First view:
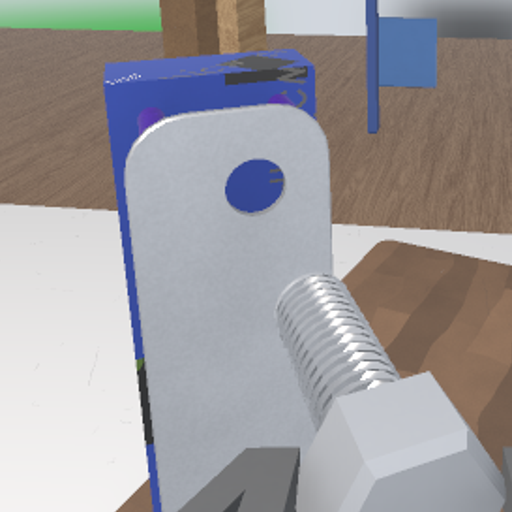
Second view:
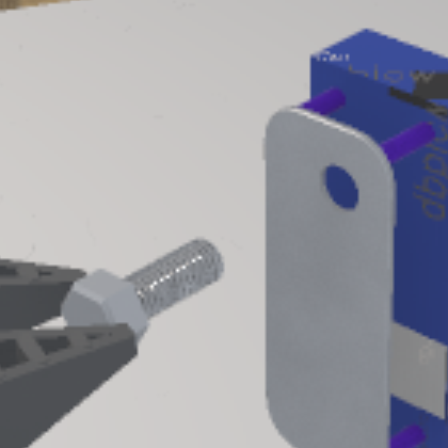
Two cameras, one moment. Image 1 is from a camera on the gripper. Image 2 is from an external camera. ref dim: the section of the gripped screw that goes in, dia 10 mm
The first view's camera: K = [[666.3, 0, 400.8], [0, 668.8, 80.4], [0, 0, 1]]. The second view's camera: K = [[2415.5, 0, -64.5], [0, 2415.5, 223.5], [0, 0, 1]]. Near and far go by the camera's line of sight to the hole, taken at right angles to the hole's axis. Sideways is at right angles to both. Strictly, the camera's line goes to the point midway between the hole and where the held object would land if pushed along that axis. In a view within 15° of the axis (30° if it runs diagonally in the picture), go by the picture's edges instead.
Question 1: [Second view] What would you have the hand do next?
It's lined up and straight, so guide it straight in.
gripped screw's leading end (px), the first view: [311, 305]
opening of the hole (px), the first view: [256, 187]
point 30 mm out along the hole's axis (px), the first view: [294, 266]
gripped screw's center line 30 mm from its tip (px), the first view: [400, 487]
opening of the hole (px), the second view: [338, 189]
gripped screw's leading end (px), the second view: [207, 258]
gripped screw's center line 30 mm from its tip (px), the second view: [104, 316]
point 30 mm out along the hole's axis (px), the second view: [244, 241]
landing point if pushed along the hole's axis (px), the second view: [337, 187]
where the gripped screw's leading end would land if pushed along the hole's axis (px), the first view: [254, 186]
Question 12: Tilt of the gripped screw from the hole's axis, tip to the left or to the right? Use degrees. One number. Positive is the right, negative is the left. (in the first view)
-0.2
